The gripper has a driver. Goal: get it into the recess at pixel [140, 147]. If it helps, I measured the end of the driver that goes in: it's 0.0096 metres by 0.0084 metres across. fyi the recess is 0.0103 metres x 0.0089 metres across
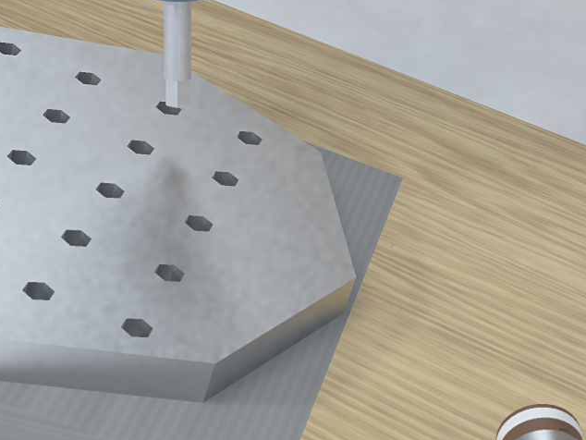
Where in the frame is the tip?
(177, 104)
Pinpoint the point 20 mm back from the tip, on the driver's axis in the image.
(177, 49)
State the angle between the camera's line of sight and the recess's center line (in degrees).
59
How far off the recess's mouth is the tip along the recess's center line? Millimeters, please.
15.8 mm
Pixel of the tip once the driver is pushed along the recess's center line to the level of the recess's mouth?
(168, 141)
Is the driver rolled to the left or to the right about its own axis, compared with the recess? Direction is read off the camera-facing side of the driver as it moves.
right
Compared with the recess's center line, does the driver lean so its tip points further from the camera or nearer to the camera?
nearer
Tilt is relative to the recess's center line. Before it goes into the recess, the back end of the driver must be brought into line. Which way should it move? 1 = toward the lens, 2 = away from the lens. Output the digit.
1
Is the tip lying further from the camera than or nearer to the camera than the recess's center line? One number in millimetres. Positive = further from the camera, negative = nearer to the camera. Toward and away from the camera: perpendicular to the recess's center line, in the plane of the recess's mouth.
8.7
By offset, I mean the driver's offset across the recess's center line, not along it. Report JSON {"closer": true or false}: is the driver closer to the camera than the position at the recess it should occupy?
{"closer": false}
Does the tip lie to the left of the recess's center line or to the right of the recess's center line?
right
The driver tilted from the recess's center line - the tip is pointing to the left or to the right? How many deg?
14° right
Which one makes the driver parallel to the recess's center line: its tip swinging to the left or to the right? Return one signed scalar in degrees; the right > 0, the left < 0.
-14
